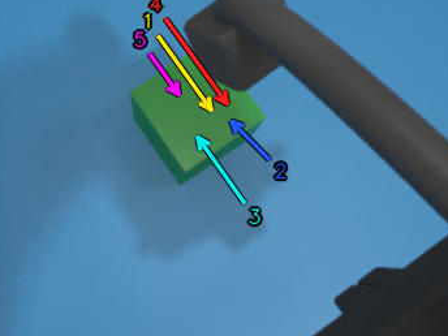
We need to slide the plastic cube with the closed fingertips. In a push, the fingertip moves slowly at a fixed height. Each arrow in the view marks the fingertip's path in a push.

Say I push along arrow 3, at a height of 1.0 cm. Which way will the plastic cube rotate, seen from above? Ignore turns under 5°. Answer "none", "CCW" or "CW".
none
